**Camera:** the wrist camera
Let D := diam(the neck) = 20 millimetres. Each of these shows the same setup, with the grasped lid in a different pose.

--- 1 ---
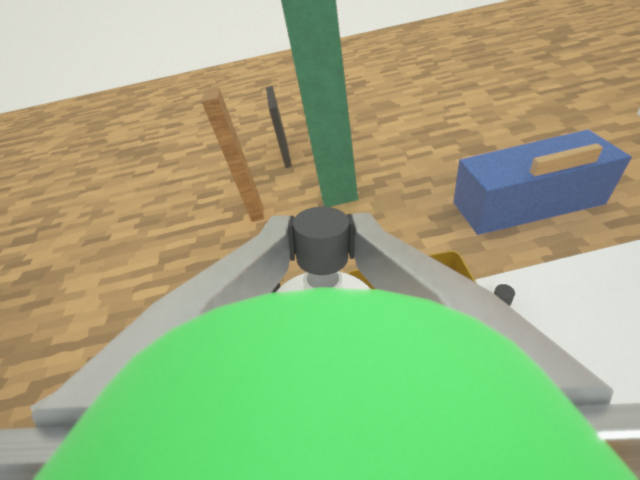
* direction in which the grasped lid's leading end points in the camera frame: [0.02, 0.80, 0.59]

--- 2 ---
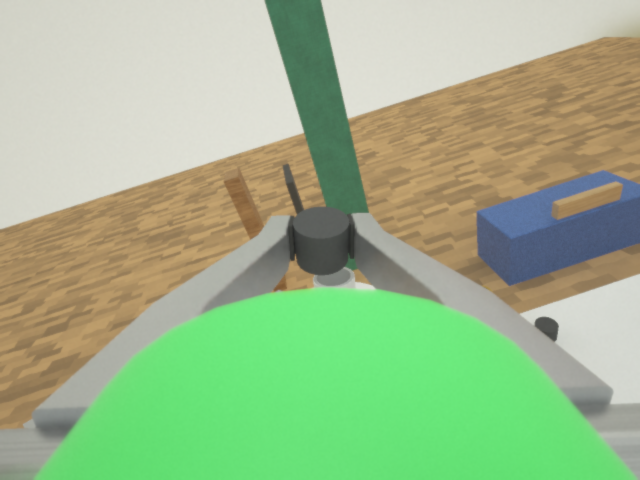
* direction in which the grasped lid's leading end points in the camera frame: [0.02, 0.80, 0.59]

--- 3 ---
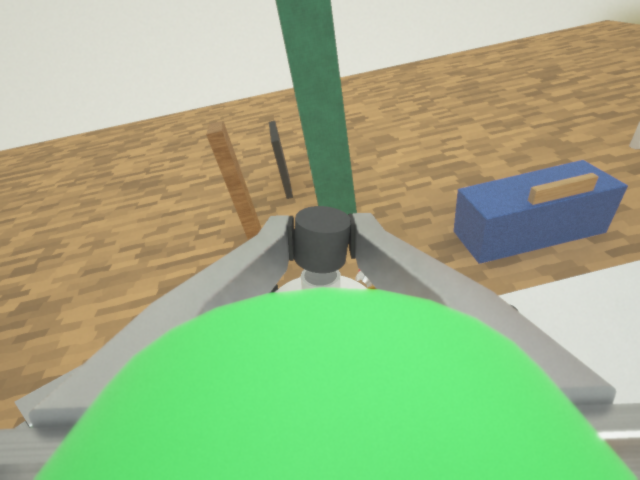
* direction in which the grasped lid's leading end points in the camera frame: [-0.08, 0.86, 0.51]

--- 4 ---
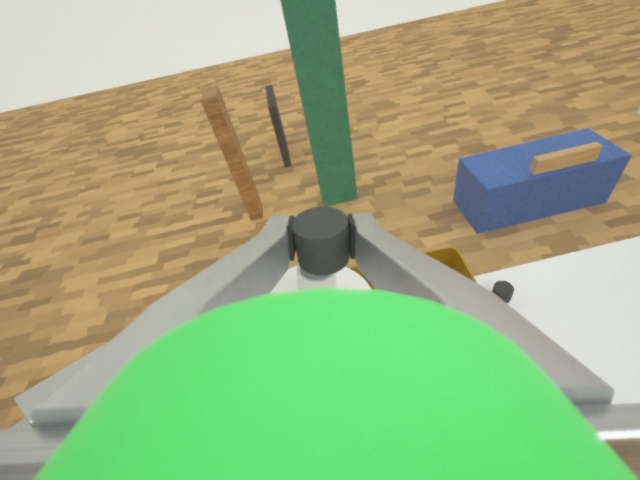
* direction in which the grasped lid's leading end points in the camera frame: [0.07, 0.79, 0.61]
